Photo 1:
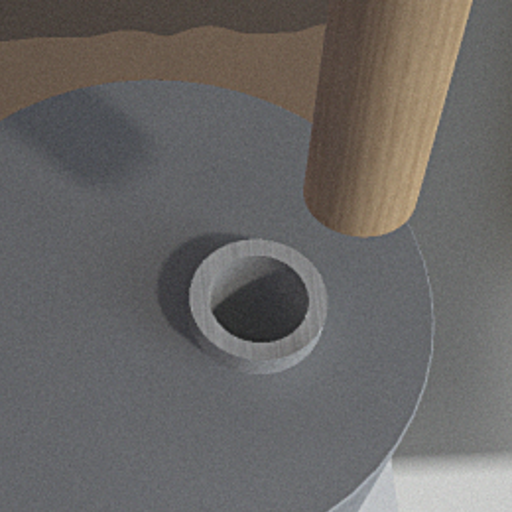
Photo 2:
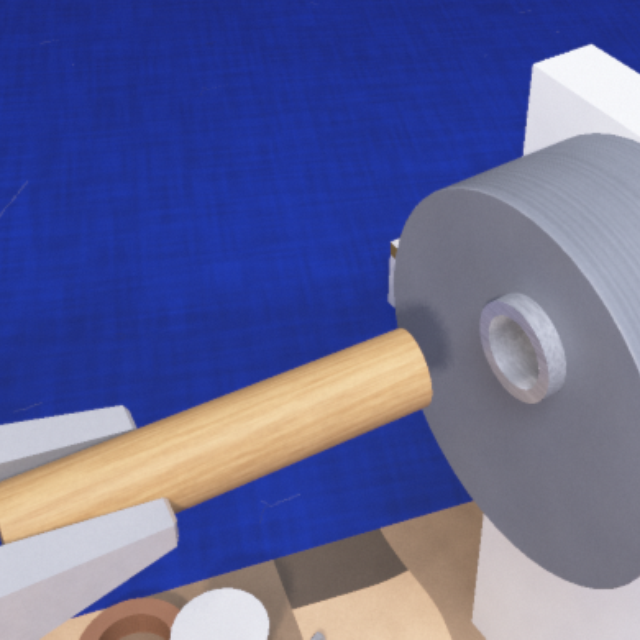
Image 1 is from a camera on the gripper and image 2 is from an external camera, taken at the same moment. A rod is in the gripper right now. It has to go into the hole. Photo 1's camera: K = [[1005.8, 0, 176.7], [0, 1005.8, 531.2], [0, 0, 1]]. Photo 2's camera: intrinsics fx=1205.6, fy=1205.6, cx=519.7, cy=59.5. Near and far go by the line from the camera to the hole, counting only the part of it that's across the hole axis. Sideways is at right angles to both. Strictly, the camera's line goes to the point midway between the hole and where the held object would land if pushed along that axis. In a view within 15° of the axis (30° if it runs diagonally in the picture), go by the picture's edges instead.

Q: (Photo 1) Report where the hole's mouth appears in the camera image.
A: (258, 298)
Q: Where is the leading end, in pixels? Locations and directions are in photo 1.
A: (359, 193)
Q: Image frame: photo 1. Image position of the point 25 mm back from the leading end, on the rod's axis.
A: (394, 27)
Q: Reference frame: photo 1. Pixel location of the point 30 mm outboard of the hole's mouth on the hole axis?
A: (285, 172)
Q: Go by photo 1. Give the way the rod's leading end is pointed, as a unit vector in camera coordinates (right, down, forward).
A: [0.01, 0.44, 0.90]
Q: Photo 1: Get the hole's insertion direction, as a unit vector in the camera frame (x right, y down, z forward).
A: [-0.04, 0.33, 0.94]
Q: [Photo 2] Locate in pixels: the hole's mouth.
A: (513, 352)
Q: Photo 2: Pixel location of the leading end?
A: (412, 367)
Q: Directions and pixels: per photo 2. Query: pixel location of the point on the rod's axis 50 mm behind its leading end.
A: (143, 476)
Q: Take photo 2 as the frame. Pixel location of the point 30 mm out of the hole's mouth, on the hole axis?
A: (390, 416)
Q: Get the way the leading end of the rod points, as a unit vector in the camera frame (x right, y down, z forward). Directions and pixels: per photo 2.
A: [0.84, -0.24, 0.48]
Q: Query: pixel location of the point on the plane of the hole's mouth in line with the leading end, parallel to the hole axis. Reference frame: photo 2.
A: (519, 313)
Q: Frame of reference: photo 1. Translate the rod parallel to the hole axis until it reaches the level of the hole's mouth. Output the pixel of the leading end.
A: (325, 298)
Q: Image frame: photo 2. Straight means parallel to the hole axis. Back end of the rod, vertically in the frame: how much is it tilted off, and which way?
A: 4°, up
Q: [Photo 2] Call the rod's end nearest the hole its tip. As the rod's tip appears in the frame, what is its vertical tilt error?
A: Tip tilted down
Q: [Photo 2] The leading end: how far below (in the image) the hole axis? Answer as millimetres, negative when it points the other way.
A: -6.2
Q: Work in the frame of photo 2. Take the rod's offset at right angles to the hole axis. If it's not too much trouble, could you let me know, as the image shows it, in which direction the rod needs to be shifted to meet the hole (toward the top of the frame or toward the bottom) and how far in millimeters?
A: Toward the bottom of the frame, 6.2 mm
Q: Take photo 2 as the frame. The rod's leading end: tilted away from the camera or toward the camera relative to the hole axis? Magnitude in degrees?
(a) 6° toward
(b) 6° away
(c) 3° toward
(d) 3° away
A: a
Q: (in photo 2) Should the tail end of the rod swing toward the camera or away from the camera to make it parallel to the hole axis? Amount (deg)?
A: toward, 6°
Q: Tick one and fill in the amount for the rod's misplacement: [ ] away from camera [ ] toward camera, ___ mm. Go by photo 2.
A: Toward camera, 8.6 mm
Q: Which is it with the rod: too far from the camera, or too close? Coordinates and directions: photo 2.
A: Too close to the camera, 8.6 mm.
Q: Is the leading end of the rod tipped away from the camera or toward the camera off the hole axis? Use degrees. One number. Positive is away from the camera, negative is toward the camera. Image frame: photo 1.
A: -6
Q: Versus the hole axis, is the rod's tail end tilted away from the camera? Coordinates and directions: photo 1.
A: yes
